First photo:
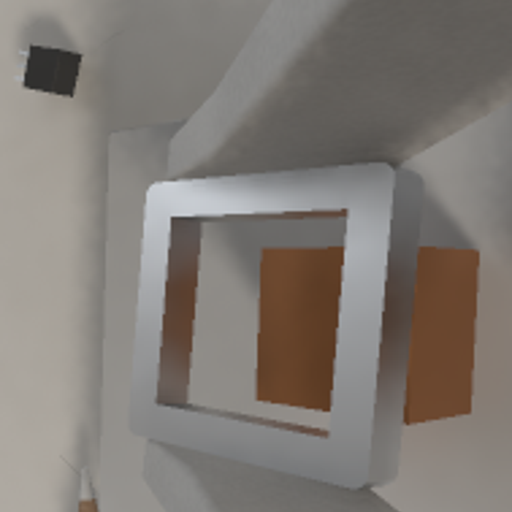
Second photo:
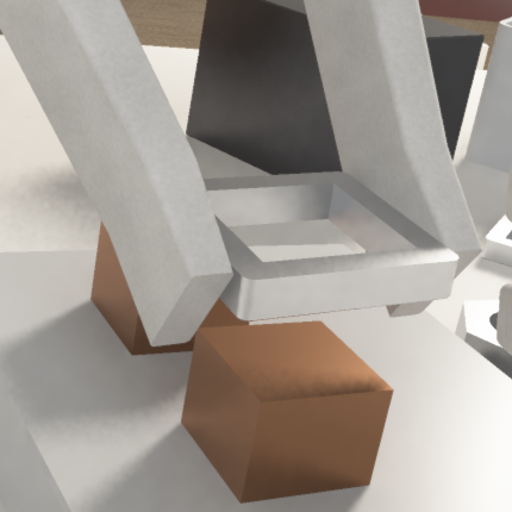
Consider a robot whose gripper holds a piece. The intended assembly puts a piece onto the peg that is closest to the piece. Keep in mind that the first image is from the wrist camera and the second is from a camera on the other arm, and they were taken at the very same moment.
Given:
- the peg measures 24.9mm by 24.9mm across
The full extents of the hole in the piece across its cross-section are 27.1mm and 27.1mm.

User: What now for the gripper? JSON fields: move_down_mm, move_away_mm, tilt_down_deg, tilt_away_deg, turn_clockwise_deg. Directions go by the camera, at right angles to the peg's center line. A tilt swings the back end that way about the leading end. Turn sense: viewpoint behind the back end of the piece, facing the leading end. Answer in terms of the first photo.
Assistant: {"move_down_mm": 1.8, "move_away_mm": 2.6, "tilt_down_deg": 4, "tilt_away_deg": 0, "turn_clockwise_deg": 0}

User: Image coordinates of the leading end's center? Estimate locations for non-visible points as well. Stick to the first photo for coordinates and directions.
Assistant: (273, 319)

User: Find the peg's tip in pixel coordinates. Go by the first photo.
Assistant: (329, 329)

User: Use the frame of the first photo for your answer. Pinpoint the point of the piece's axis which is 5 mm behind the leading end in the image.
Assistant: (250, 317)

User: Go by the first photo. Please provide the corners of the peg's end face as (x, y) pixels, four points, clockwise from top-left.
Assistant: (261, 248), (417, 245), (408, 424), (255, 400)

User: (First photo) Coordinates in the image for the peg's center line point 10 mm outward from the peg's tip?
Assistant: (290, 331)

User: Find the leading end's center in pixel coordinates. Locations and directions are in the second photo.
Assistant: (295, 257)

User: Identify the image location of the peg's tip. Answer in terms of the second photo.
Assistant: (293, 358)

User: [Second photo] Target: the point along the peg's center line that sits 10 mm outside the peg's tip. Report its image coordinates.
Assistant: (304, 305)

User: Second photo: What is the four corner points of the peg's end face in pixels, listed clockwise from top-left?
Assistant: (197, 328), (320, 320), (393, 389), (261, 402)

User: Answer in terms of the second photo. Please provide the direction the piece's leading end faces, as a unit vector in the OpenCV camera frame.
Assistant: [-0.12, 0.90, 0.42]

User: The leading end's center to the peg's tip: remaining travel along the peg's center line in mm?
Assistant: 18 mm

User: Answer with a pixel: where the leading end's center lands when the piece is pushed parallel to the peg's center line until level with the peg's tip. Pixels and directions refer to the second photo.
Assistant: (276, 352)

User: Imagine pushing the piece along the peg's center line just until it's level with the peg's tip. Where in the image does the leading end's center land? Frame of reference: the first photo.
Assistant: (344, 317)

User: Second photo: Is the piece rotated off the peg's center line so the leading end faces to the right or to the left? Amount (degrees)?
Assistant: 3° right

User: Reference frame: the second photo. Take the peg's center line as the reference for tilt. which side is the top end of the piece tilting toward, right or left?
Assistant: left

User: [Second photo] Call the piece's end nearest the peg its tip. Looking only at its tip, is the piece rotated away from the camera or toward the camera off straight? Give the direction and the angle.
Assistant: Away from the camera, 3°

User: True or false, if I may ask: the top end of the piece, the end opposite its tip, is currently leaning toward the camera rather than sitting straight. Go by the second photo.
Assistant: True
